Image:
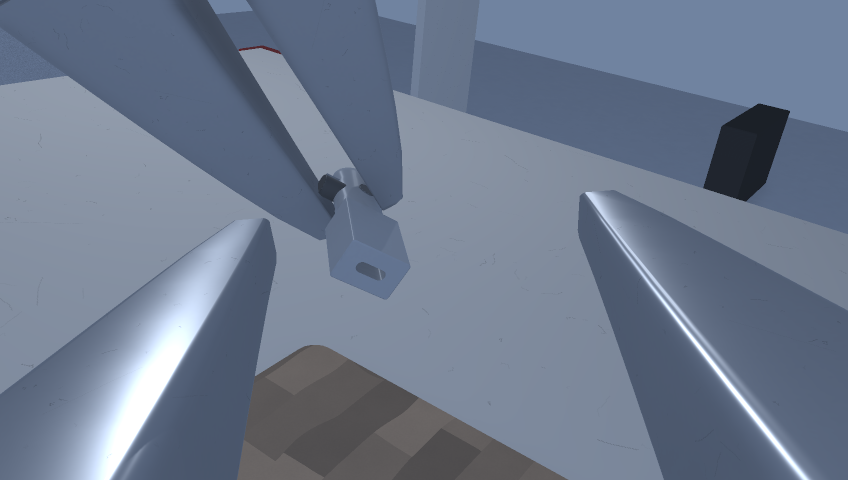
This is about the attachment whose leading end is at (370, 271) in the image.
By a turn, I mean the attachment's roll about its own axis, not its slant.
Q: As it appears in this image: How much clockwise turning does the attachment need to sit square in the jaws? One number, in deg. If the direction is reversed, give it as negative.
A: 30.3
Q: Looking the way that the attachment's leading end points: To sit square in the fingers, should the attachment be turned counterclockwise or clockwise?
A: counterclockwise
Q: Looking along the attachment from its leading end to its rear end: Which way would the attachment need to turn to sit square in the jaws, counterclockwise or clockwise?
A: clockwise
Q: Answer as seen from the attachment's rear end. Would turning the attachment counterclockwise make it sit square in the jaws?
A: yes
